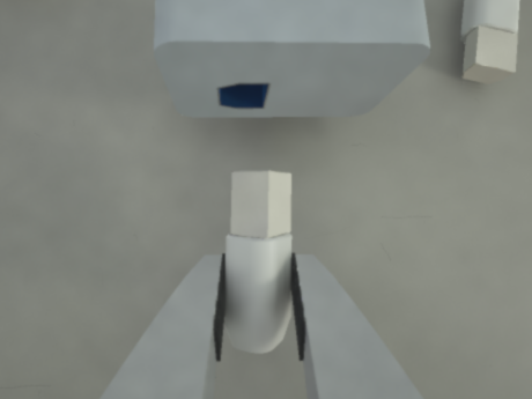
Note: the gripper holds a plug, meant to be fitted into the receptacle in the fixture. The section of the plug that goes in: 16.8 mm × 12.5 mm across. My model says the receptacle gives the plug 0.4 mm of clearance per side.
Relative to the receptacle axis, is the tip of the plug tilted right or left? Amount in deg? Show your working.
Tip at (260, 172)
30 mm back along its center line: (259, 277)
If it were straight, that would be at (264, 279)
The difference has a component of 4.9 px left
At about 3.58 px/mm, that's 4.9 / 3.58 = 1.4 mm
Its tail end leans asin(1.4 / 30) = 3° that way, so its tip points right
Answer: right, 3°
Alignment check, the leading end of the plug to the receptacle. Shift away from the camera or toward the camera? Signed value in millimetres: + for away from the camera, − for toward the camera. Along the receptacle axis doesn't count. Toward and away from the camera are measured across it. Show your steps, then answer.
Tip at (260, 172), receptacle at (242, 97)
Gap along the axis ≈ 21.4 mm
Pushed straight in, it lands at (258, 102)
Its miss has a component of 5.9 px away from the camera
Scale that way ≈ 1.32 px/mm
Offset = 5.9 / 1.32 = 4.5 mm
Answer: -4.5
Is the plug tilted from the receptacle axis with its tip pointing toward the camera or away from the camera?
toward
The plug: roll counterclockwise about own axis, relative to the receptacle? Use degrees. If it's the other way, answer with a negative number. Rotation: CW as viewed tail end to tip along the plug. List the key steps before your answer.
Across its tip, its midline runs from (241, 172) to (280, 172)
Matched to the receptacle, that would run from (239, 171) to (282, 172)
So it's rolled about 30° counterclockwise
Answer: 30
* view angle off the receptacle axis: 67°
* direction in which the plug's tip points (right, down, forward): [0.02, -1.00, 0.05]
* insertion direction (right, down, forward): [-0.03, -0.98, 0.20]
